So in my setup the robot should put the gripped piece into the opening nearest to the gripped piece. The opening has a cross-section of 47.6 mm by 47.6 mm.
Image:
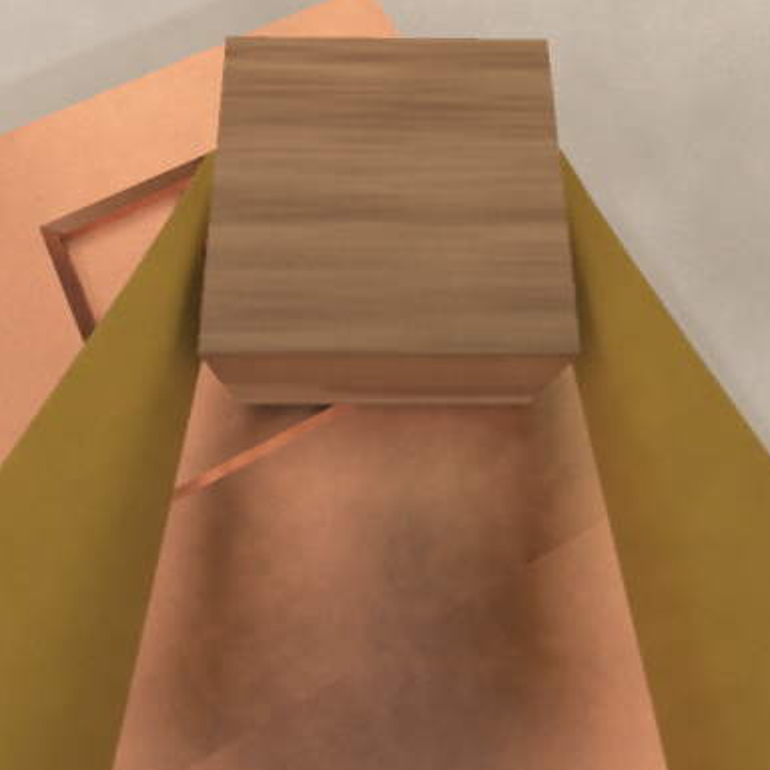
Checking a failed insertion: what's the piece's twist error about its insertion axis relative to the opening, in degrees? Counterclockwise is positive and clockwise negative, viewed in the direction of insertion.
-27°
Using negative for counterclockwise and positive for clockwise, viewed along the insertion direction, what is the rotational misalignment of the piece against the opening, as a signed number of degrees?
+27°
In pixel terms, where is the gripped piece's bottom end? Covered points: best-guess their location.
(382, 269)
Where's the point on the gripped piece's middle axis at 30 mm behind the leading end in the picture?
(388, 188)
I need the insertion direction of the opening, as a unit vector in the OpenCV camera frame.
[-0.01, 0.38, 0.92]
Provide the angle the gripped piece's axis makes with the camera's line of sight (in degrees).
20 deg
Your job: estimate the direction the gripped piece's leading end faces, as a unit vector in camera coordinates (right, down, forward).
[-0.02, 0.39, 0.92]
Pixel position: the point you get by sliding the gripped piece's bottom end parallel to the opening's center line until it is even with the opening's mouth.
(382, 272)
